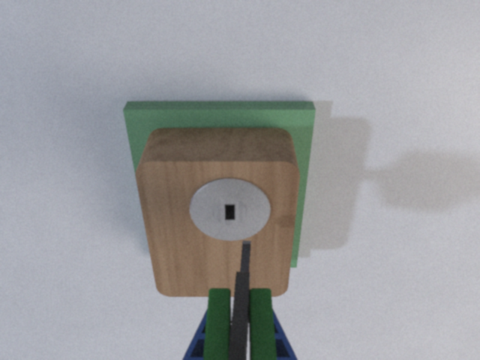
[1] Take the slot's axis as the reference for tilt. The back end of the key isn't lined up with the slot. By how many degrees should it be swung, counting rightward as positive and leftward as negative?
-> +4°

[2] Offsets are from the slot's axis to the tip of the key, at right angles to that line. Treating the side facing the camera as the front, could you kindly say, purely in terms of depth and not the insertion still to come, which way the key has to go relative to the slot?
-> Toward the front

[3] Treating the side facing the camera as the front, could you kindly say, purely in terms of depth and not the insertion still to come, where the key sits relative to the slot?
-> Behind it

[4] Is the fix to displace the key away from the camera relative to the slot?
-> No

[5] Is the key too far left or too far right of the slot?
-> right

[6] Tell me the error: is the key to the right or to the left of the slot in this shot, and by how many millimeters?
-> To the right, 6 millimeters

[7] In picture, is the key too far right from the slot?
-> Yes

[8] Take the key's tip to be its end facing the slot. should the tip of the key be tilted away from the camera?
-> yes

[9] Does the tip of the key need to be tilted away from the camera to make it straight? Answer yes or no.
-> yes
